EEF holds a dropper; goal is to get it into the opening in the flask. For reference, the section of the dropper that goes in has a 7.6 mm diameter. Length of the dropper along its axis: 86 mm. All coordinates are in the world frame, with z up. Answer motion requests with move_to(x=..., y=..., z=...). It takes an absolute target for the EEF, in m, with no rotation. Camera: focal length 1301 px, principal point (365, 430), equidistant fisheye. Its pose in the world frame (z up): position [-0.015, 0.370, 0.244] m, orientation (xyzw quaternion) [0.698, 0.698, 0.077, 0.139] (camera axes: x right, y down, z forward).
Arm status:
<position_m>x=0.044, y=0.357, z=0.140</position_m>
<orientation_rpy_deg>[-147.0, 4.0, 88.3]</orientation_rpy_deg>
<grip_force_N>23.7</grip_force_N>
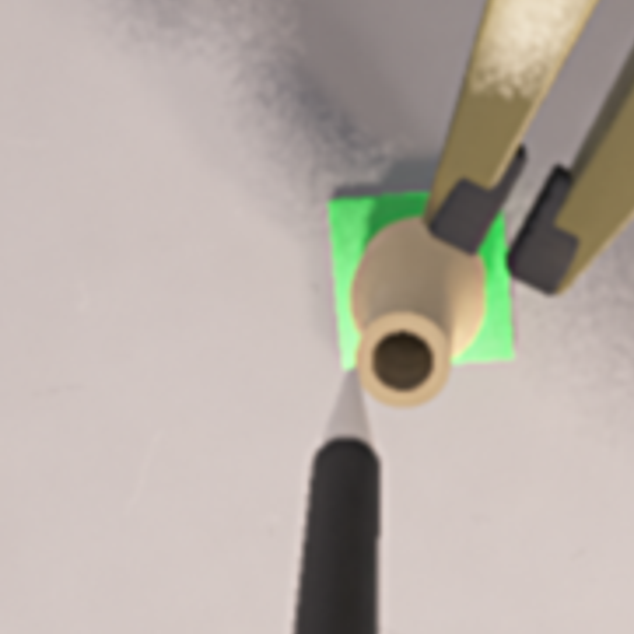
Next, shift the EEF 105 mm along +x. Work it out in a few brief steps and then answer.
Now at x=0.044, y=0.357, z=0.140
Move by x=0.105, y=0.000, z=0.000
x: 0.044 + 0.105 = 0.149
y: 0.357 + 0.000 = 0.357
z: 0.140 + 0.000 = 0.140
So: move_to(x=0.149, y=0.357, z=0.140)

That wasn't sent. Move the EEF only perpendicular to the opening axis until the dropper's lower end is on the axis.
move_to(x=0.046, y=0.363, z=0.140)
